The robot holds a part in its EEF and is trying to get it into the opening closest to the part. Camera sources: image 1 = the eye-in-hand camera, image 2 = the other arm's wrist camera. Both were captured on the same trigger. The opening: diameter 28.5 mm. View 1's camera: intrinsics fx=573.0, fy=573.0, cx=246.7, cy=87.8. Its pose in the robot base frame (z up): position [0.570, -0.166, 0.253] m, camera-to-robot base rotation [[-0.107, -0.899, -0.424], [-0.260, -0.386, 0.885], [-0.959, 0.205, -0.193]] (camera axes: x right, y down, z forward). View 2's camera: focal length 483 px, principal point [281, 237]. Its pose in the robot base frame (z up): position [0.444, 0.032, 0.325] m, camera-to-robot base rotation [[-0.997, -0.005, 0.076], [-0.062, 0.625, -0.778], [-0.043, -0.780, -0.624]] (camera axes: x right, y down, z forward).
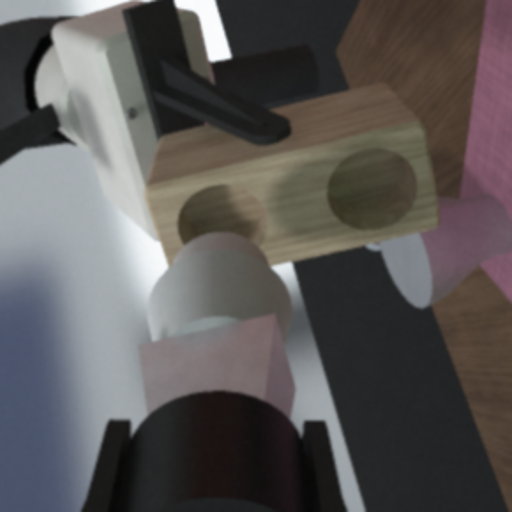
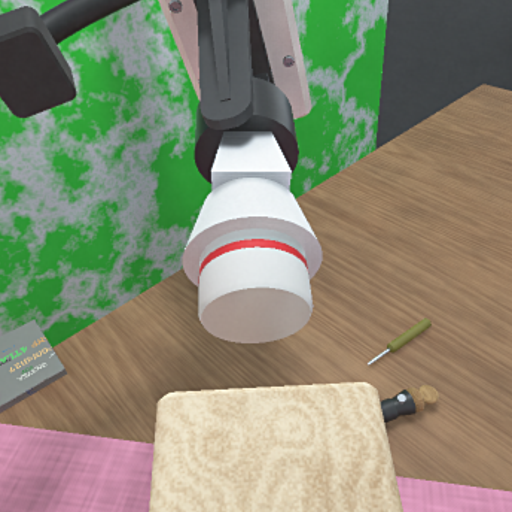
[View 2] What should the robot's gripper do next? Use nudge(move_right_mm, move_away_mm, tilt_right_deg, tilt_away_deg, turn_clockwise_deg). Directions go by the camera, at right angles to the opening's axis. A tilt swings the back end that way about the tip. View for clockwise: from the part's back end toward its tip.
nudge(0.0, 0.1, 0, 0, 0)

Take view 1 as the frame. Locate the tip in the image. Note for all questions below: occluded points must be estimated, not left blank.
[220, 273]

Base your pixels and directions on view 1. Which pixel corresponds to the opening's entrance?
[222, 225]

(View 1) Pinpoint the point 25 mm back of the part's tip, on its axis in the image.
[219, 338]

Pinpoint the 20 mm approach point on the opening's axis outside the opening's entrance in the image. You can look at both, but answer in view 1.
[221, 262]

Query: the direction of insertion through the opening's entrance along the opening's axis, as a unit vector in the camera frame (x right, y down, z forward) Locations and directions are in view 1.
[-0.03, -0.30, 0.95]

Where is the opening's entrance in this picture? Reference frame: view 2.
[262, 425]

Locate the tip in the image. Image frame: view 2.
[256, 317]

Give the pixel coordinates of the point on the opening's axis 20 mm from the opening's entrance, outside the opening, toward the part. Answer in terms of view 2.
[257, 336]

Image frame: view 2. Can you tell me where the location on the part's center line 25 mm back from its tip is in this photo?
[251, 235]

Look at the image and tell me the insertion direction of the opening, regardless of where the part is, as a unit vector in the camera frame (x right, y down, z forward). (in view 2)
[0.08, 0.78, -0.63]

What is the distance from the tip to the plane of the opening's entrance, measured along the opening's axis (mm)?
24.9

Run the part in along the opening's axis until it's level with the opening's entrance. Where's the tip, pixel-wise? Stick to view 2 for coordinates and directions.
[262, 425]

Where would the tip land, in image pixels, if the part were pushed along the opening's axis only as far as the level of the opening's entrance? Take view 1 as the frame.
[222, 225]
